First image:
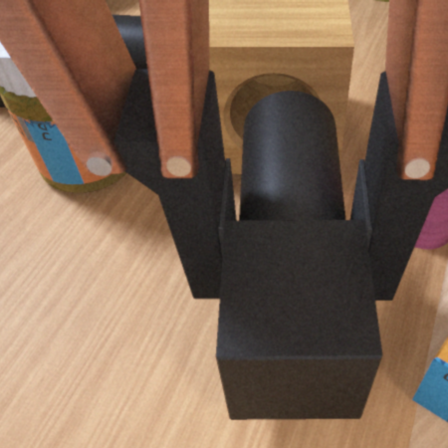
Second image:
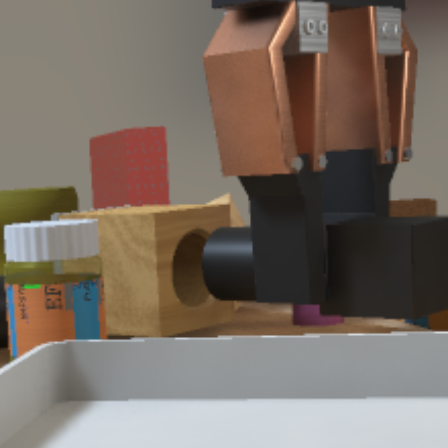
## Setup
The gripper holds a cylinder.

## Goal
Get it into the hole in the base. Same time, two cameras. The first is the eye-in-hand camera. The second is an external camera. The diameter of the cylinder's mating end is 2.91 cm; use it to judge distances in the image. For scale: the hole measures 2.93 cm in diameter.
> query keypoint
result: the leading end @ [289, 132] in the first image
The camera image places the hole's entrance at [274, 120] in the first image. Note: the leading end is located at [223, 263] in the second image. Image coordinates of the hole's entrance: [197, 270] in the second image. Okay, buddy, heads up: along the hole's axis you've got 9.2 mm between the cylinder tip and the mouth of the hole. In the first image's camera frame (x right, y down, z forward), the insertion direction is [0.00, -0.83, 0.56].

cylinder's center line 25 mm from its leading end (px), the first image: [291, 188]
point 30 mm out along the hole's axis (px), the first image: [273, 184]
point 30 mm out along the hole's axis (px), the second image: [261, 271]
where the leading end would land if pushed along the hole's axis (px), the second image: [205, 263]
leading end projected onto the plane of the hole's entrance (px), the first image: [289, 114]
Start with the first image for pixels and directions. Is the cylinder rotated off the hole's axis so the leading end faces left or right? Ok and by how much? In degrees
left, 1°
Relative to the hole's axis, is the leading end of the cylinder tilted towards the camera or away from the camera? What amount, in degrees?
0°
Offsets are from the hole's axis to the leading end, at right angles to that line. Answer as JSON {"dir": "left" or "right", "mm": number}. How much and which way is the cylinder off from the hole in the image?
{"dir": "right", "mm": 5.0}
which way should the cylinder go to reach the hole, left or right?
left
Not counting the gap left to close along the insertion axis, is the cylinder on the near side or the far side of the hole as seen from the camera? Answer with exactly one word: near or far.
near
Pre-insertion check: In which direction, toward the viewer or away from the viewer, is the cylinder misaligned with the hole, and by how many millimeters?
Toward the viewer, 2.3 mm
